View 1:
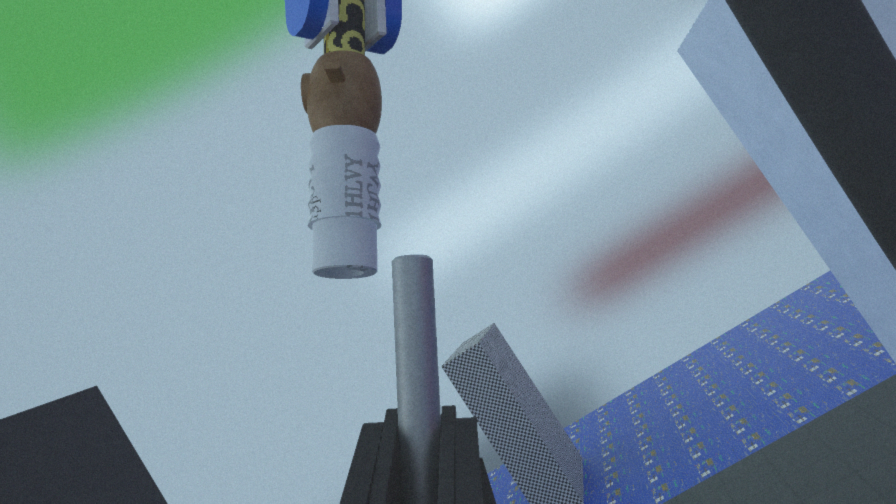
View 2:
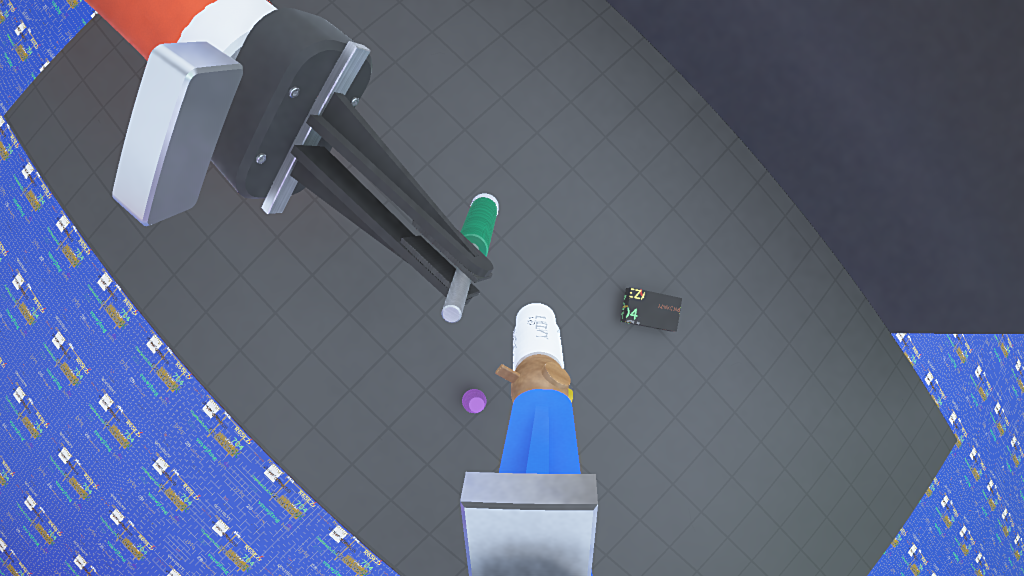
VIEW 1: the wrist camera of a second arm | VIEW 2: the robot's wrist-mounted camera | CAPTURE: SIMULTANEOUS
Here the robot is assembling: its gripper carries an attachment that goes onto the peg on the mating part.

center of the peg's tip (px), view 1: (412, 257)
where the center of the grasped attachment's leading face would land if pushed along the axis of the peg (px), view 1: (345, 280)
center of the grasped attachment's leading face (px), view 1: (345, 273)
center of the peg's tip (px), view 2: (451, 314)
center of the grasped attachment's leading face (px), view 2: (535, 319)
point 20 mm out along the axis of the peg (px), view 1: (406, 142)
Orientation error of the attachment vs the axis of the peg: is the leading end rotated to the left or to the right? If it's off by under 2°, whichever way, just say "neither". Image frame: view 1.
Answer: neither
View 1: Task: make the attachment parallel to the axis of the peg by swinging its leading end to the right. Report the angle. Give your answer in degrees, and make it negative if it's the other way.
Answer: 1
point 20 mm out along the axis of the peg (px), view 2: (442, 344)
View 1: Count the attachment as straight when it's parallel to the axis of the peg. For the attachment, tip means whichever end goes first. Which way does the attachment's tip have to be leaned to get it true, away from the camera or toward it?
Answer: Away
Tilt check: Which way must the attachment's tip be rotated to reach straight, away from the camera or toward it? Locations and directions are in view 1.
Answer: The tip must be rotated 3° away from the camera.
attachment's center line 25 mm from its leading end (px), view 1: (344, 156)
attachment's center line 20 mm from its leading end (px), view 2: (537, 353)
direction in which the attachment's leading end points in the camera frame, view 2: [0.01, -0.46, 0.89]
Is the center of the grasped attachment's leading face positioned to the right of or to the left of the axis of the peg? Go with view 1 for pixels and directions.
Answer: left
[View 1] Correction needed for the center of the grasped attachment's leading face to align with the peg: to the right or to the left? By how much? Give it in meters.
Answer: 0.012 m right
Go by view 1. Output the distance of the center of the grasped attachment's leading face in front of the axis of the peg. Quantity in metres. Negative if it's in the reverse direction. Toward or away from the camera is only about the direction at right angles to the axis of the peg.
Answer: -0.026
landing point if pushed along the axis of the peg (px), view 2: (535, 317)
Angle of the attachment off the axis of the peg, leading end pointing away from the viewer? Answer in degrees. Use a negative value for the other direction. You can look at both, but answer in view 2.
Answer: -2
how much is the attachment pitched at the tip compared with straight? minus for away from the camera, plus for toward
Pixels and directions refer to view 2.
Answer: +2°
